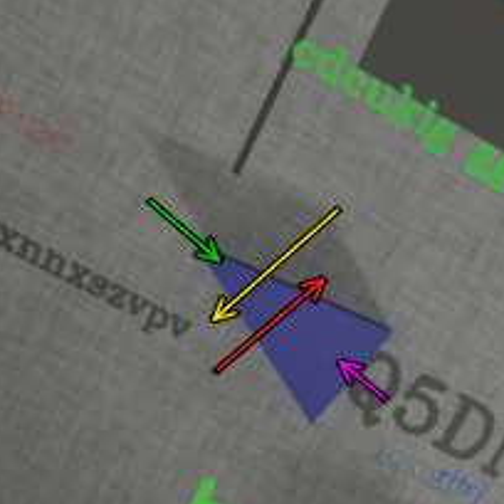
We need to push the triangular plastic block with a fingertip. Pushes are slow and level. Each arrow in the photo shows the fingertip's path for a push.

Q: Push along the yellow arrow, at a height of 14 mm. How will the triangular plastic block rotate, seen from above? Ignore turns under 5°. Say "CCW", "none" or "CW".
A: CCW
